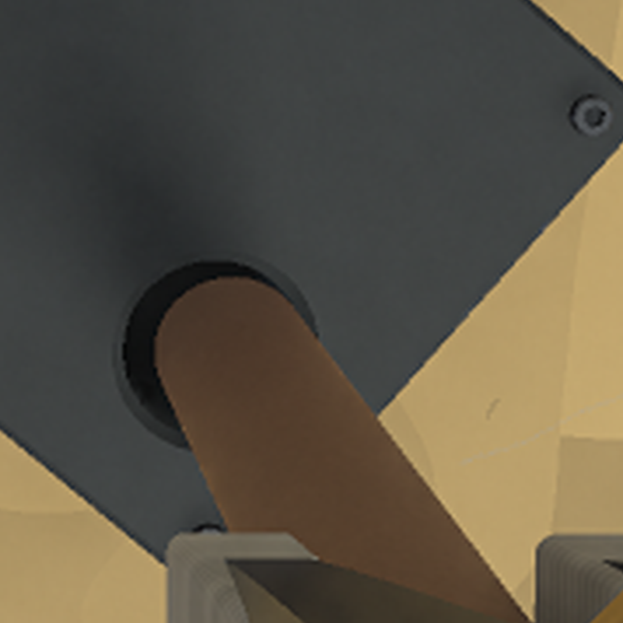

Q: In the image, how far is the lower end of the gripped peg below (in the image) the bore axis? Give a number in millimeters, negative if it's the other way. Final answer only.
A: -2.3

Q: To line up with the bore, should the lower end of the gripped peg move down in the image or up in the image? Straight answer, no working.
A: Down

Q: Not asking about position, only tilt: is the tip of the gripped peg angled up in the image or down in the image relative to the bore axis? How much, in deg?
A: 1.5° up

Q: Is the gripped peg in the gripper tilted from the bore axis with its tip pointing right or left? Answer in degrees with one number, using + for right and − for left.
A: 2.9

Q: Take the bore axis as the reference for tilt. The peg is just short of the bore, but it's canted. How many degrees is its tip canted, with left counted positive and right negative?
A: -2.9°

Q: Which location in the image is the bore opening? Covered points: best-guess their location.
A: [215, 352]

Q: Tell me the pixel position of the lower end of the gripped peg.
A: [230, 351]

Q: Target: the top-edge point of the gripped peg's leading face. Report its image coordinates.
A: [233, 277]

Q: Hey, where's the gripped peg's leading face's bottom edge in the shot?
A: [228, 424]

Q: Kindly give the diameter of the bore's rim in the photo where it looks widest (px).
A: 183

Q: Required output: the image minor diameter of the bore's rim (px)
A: 175

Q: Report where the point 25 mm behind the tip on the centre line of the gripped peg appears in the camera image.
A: [270, 417]

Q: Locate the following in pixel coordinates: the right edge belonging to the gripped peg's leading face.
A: [307, 351]

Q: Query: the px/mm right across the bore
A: 8.7

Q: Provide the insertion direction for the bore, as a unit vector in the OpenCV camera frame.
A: [-0.02, -0.13, 0.99]

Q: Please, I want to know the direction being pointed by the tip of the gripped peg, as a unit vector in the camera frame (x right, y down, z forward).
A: [0.03, -0.16, 0.99]

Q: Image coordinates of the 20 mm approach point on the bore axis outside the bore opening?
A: [253, 397]

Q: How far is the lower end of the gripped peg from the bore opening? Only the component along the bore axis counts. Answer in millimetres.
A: 8.9 mm

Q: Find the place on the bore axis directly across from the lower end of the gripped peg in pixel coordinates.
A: [231, 371]

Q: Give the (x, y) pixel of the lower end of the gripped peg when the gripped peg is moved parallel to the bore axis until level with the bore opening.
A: [214, 332]
